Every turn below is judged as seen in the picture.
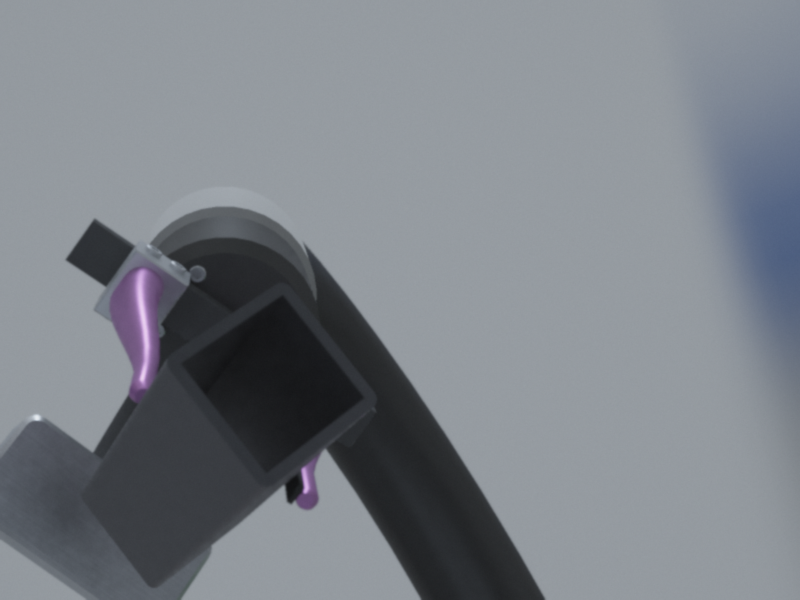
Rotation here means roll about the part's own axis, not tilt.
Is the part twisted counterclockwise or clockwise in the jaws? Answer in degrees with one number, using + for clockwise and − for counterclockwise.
23.2
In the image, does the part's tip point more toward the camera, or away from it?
Toward
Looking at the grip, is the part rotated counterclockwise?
No
